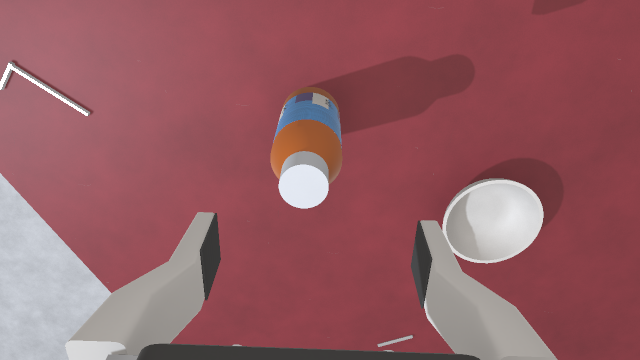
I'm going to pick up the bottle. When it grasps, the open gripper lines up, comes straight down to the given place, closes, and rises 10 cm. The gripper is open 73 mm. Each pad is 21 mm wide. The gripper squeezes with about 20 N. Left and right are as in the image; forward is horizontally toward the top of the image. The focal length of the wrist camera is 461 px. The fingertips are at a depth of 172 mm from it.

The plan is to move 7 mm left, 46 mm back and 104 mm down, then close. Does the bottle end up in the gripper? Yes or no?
No

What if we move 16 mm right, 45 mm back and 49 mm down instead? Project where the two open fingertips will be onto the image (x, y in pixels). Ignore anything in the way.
(278, 254) and (421, 259)

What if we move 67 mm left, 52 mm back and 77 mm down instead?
(139, 234) and (266, 238)

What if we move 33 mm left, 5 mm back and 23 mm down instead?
(154, 215) and (326, 221)

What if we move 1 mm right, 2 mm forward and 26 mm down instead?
(233, 198) and (406, 204)
